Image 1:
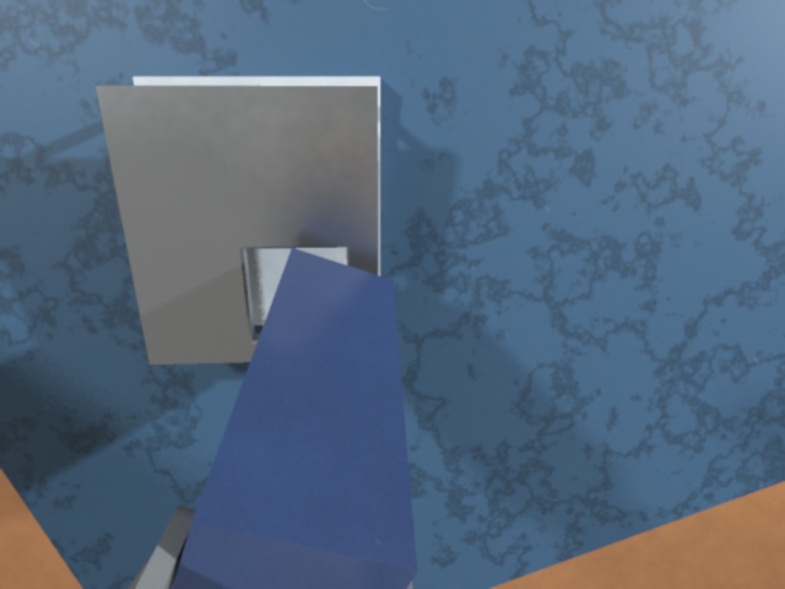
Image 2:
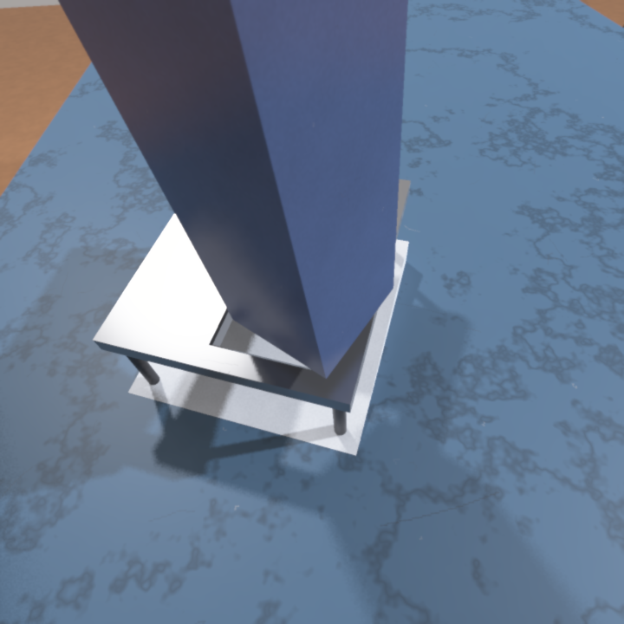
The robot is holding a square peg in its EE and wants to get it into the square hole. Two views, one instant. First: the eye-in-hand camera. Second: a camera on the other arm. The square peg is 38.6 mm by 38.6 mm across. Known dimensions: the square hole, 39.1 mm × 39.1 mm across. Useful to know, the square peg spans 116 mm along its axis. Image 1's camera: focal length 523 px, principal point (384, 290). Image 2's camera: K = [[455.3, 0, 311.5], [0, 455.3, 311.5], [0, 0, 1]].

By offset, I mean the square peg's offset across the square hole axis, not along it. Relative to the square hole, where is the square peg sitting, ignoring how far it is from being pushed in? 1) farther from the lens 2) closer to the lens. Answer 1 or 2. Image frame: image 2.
2

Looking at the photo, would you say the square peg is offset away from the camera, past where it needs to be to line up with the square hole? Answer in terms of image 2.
No

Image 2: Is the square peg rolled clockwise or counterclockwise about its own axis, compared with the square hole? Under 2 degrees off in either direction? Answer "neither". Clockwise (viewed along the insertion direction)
clockwise

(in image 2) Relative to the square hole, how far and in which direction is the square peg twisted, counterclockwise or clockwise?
It's twisted 20° clockwise.

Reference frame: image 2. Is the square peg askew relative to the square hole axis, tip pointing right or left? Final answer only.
right

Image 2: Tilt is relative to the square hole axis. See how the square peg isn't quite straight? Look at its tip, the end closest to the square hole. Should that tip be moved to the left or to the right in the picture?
Left

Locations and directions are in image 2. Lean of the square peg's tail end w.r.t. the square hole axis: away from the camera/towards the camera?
towards
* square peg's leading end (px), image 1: (327, 307)
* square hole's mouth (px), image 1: (297, 296)
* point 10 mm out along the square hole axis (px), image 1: (295, 306)
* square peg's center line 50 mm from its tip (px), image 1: (314, 389)
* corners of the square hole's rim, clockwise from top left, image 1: (242, 249), (346, 248), (348, 339), (252, 341)
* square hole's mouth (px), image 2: (283, 309)
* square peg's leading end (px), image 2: (312, 303)
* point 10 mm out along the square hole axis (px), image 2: (280, 292)
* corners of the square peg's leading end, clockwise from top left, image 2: (301, 241), (393, 288), (326, 378), (232, 319)
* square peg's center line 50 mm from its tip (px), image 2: (287, 194)
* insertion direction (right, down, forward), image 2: [0.07, 0.56, 0.82]
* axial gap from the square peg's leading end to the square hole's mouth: 8.9 mm
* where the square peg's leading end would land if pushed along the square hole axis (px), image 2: (314, 318)
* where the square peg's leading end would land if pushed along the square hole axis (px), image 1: (328, 298)
